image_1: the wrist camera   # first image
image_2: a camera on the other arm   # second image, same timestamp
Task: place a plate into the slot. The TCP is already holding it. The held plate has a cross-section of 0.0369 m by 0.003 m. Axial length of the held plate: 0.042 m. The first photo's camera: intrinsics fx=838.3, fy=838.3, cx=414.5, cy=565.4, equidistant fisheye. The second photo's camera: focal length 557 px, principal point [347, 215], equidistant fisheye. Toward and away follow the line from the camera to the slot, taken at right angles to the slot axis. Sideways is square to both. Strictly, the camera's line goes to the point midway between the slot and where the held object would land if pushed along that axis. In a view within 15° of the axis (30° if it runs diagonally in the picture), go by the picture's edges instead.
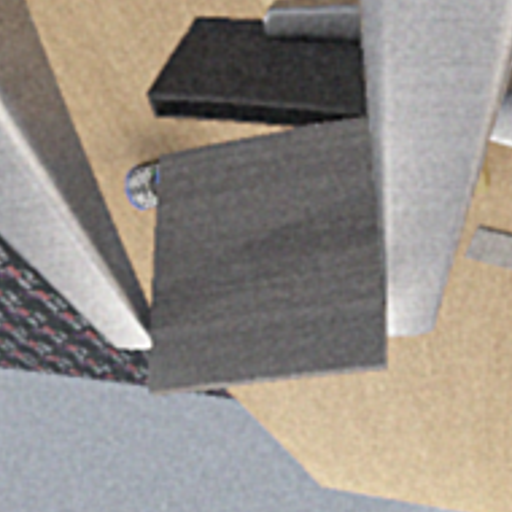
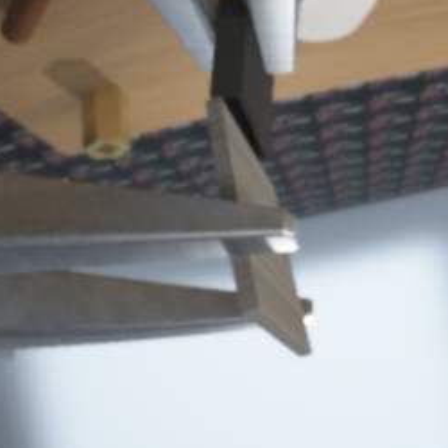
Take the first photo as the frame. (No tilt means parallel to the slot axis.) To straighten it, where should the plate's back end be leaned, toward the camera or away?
It should be leaned toward the camera.
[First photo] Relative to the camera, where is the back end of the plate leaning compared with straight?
Away from the camera
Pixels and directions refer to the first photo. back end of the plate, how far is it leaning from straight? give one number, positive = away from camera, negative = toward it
+6°
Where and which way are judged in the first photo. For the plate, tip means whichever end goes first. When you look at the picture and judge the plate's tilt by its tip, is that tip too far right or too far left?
The tip is too far left.
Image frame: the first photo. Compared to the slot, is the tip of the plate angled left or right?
Left.
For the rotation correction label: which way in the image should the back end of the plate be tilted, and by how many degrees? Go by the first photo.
Left, 20°
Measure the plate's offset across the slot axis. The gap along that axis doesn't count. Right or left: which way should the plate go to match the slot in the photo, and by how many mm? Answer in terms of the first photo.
Left, 3.3 mm
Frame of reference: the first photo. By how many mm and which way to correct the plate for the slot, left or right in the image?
3.3 mm left
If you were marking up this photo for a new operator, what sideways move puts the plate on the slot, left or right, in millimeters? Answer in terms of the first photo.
Left, 3.3 mm
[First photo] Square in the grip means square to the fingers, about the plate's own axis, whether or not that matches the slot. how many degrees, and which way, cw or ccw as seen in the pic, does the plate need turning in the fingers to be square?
9° cw
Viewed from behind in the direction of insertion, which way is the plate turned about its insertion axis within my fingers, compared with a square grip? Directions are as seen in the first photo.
Anticlockwise
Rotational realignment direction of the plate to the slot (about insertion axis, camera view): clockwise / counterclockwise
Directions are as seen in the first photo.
clockwise
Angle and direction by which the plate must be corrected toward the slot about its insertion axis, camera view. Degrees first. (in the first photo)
7° clockwise
